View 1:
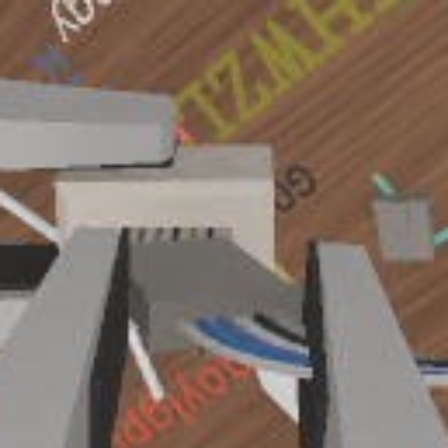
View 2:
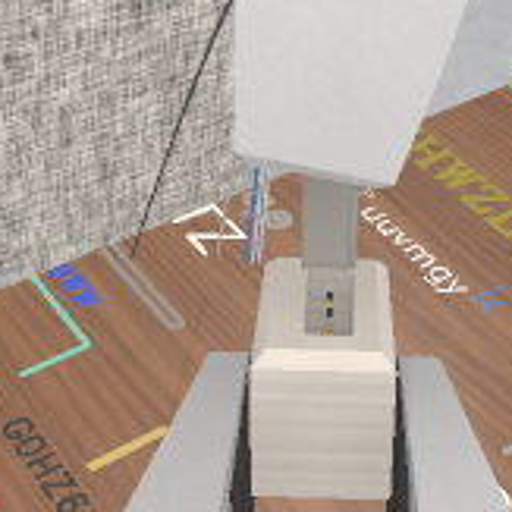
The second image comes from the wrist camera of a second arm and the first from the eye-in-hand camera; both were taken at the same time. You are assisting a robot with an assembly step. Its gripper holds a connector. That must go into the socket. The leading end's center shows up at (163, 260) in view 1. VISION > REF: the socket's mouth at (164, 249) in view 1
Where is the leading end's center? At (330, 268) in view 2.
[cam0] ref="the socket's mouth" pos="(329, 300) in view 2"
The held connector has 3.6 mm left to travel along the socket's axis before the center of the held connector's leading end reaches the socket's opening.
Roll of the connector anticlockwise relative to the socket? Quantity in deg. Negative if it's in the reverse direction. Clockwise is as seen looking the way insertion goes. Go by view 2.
-4.8
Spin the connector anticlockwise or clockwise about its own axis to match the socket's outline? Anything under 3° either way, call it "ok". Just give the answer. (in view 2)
anticlockwise
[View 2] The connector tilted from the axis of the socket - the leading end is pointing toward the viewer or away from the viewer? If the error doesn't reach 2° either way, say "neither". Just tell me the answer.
toward
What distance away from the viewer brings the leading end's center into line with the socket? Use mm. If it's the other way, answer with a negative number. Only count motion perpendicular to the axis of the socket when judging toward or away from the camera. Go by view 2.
-0.1
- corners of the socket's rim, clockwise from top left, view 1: (94, 228), (233, 226), (234, 269), (96, 270)
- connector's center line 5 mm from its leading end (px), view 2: (331, 219)
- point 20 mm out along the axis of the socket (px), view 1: (151, 319)
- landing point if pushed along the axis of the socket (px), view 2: (329, 300)
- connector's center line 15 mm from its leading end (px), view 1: (216, 308)
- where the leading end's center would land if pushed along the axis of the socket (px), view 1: (165, 248)
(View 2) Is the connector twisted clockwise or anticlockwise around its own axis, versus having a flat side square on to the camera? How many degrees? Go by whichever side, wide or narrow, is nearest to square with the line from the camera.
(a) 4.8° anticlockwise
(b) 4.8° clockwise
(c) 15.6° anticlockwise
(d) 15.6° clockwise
b
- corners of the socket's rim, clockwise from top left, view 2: (307, 269), (352, 270), (354, 336), (303, 334)
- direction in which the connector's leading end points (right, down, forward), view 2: [-0.02, 1.00, 0.01]
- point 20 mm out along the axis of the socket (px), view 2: (334, 114)
